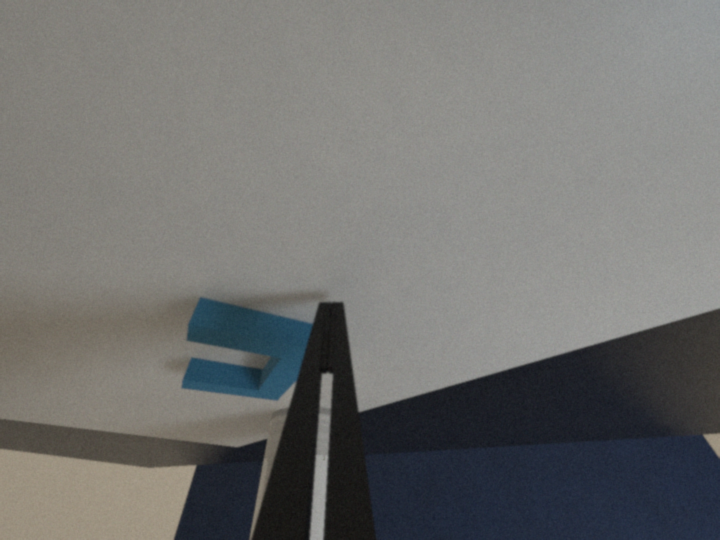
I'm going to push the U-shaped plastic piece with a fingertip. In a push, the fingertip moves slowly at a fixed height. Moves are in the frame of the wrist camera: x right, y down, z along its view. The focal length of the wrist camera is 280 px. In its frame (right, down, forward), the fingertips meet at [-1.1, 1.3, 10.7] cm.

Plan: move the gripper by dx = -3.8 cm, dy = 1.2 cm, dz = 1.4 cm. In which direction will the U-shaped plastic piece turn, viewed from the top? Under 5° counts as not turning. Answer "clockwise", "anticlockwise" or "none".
anticlockwise
